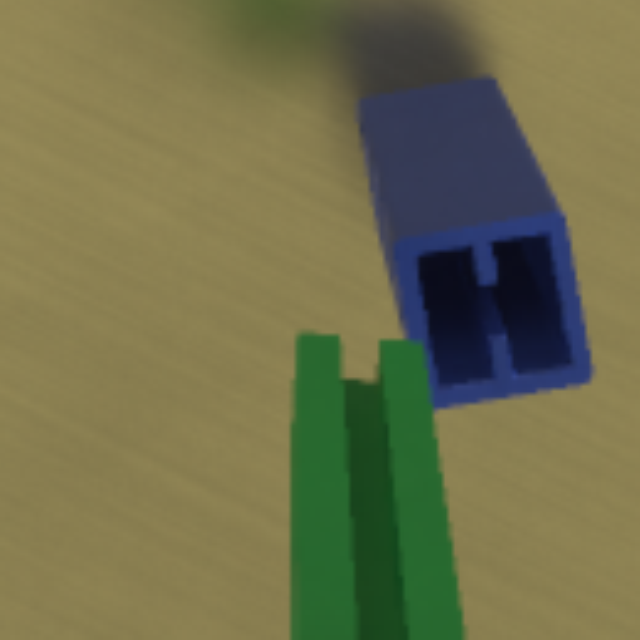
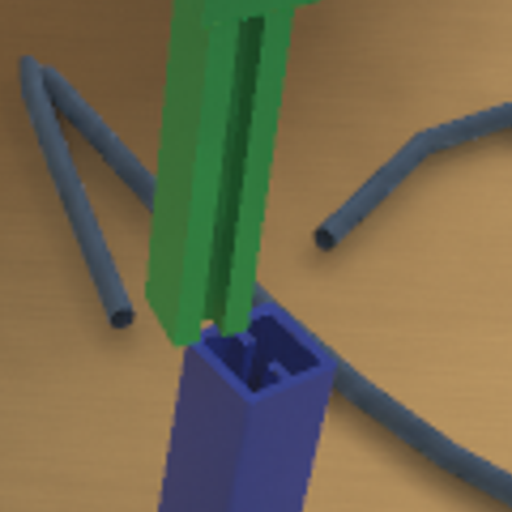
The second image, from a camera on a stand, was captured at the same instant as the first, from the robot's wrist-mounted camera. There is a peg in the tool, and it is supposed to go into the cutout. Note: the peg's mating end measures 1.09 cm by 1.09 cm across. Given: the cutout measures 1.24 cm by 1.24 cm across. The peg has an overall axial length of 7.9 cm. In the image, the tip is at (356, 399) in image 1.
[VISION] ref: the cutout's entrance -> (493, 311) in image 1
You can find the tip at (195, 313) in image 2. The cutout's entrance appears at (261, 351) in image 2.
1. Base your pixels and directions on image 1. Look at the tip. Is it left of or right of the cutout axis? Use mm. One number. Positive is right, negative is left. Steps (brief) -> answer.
Tip at (356, 399), cutout at (493, 311)
Gap along the axis ≈ 13.5 mm
Pushed straight in, it lands at (344, 337)
Its miss has a component of 150.1 px left
Scale that way ≈ 10.86 px/mm
Offset = 150.1 / 10.86 = 13.8 mm
Answer: -13.8
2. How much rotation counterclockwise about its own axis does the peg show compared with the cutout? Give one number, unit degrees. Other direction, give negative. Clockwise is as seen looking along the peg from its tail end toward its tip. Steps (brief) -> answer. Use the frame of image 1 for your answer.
Across its tip, its midline runs from (293, 393) to (419, 404)
Matched to the cutout, that would run from (294, 408) to (418, 389)
So it's rolled about 13° clockwise
Answer: -13
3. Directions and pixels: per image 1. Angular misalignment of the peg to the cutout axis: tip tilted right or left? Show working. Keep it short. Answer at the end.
Tip at (356, 399)
30 mm back along its center line: (368, 574)
If it were straight, that would be at (387, 570)
The difference has a component of 20.1 px left
At about 13.64 px/mm, that's 20.1 / 13.64 = 1.5 mm
Its tail end leans asin(1.5 / 30) = 3° that way, so its tip points right
Answer: Right
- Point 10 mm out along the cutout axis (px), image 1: (508, 354)
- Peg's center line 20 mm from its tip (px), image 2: (209, 202)
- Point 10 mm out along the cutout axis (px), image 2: (271, 299)
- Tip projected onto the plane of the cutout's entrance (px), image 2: (183, 384)
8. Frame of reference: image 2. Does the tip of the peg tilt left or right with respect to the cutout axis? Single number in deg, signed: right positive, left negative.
2
